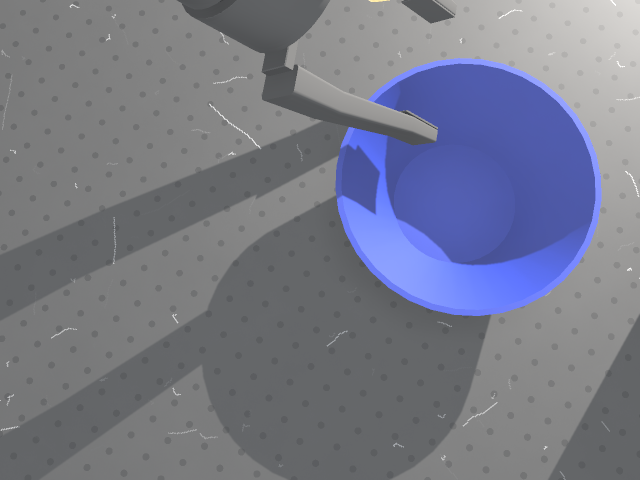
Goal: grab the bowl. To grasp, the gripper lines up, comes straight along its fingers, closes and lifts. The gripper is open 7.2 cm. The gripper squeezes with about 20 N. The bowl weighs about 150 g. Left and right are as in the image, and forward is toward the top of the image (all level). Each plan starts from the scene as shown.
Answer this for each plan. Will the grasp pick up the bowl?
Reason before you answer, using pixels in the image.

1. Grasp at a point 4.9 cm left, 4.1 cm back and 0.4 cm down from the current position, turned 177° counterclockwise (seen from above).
Open fingertips: [342, 195] and [368, 85]
Their height above the table: 3.8 cm
Way in: a finger hits the bowl at [417, 72].
Answer: No

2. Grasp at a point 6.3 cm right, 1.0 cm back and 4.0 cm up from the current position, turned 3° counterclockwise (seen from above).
Open fingertips: [552, 124] and [559, 4]
Their height above the table: 8.2 cm
Way in: clear.
Between the pads: nothing. They close 3.0 cm short of it.
Answer: No
